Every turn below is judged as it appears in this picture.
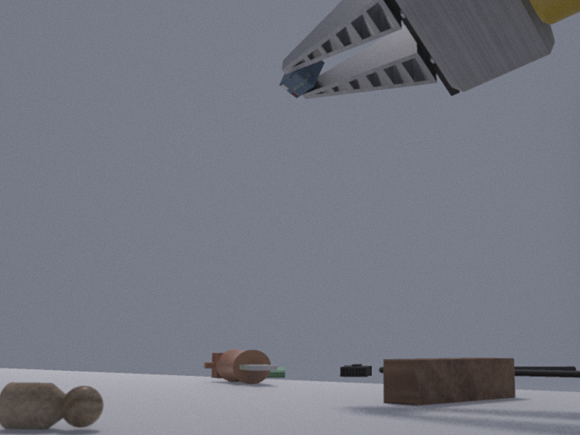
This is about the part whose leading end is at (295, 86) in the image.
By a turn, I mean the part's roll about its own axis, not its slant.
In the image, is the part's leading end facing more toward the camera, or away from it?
Toward
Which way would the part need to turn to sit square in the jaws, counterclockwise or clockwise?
Clockwise
